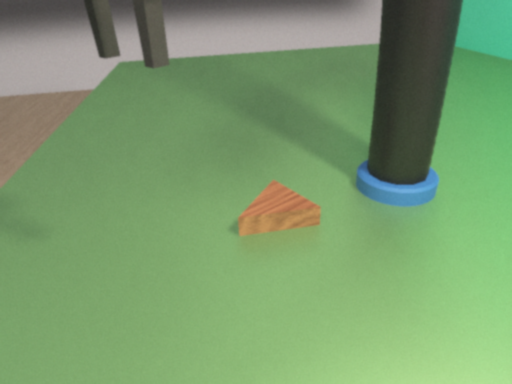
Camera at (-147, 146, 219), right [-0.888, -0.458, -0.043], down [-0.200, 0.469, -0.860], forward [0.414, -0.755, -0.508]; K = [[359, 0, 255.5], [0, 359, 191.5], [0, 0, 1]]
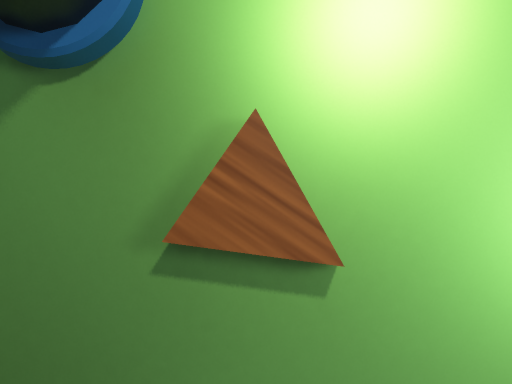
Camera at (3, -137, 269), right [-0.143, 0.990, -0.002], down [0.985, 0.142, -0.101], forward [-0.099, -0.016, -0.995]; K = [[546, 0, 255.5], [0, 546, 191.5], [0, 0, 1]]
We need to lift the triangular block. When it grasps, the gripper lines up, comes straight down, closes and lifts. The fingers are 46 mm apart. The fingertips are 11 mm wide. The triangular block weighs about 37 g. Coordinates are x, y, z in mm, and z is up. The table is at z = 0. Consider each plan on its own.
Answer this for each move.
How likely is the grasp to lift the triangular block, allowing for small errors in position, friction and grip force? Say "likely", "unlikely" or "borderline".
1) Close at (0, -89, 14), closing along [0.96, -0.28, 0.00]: unlikely
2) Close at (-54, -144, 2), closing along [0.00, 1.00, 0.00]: borderline
